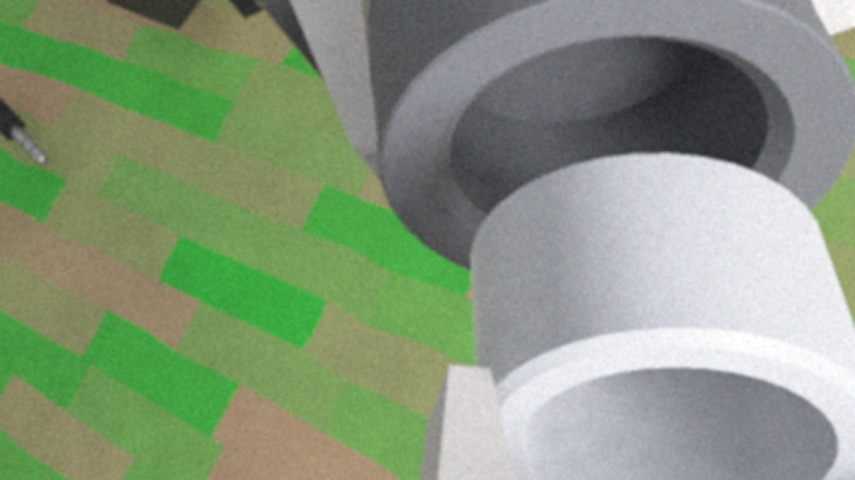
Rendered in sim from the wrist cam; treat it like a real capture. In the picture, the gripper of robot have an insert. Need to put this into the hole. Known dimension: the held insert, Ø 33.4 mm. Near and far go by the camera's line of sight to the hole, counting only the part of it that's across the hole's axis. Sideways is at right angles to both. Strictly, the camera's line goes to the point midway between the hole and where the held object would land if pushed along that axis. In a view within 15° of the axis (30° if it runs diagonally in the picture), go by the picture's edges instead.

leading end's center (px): [638, 265]
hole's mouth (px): [606, 160]
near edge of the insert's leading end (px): [608, 157]
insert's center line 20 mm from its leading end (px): [672, 442]
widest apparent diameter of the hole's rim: 325 px
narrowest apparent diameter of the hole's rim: 199 px
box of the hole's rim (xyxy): [451, 50, 773, 253]
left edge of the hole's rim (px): [456, 191]
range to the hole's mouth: 13.6 cm
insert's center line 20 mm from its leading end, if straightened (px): [689, 445]
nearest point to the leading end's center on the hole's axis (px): [636, 266]

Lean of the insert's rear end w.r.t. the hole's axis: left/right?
left

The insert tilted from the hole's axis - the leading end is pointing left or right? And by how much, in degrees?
right, 4°

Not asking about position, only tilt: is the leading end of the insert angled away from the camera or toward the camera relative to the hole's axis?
away

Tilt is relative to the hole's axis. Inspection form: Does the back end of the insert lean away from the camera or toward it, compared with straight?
The back end leans 3° toward the camera.
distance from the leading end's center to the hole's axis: 0 mm
